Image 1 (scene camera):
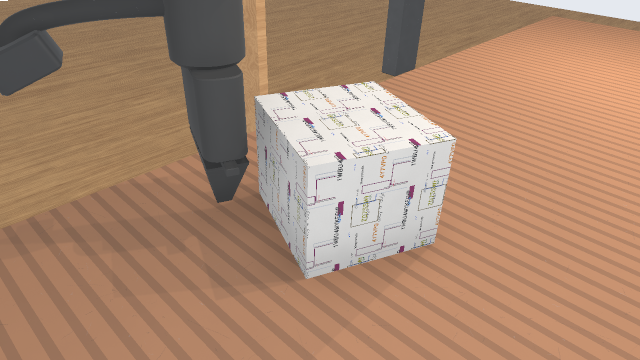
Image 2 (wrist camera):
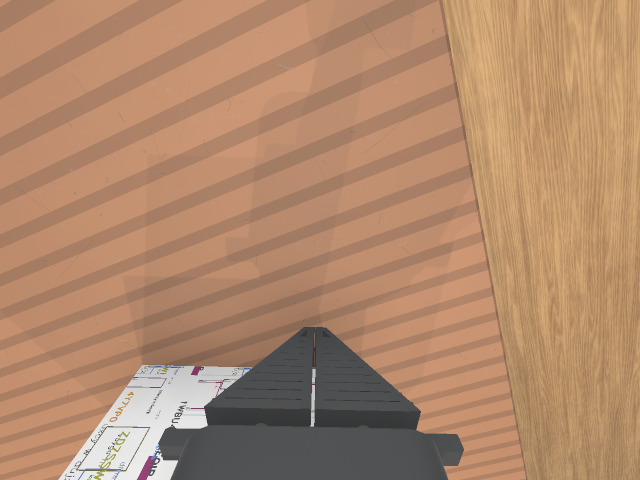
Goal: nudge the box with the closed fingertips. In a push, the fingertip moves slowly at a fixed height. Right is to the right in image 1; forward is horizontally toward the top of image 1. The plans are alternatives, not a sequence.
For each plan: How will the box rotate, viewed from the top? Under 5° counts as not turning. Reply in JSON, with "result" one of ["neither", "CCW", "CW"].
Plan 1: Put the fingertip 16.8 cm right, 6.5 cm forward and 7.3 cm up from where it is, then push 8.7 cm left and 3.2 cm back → {"result": "CCW"}
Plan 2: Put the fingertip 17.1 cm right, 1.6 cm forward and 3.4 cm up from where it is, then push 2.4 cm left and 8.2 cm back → {"result": "CW"}
